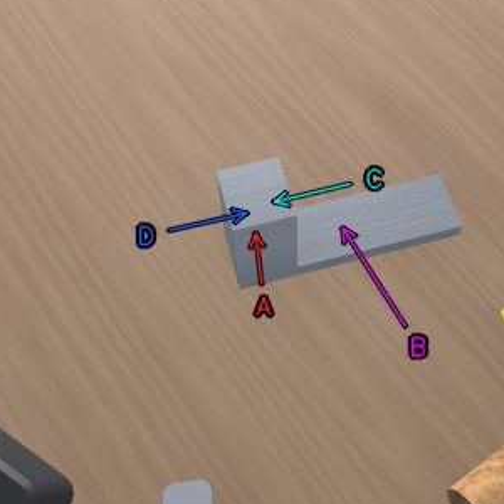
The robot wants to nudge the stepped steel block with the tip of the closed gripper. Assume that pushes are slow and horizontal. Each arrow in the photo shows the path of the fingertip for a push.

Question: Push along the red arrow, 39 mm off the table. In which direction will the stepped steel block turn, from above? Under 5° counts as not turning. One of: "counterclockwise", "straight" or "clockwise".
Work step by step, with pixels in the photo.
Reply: The push goes from (261, 284) to (255, 233).
In the photo, it goes mostly up.
The center of mass is at (294, 224). Projected to the push's height, it's at (293, 212).
The push's line passes left of the center of mass.
Pushing up, left of the center of mass, turns it clockwise.
Answer: clockwise
